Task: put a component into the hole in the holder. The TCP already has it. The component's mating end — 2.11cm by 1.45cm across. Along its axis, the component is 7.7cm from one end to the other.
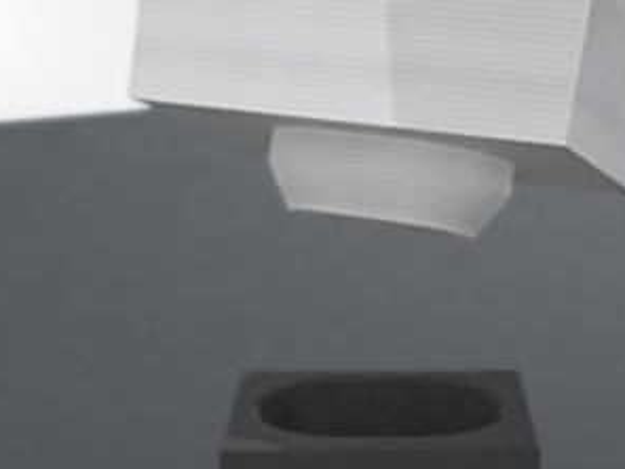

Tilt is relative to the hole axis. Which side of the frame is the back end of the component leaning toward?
Right
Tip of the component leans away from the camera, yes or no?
No
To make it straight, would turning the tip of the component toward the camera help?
No
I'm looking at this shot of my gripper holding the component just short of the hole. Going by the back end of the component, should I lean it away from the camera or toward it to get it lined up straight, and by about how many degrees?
Toward the camera, 17°
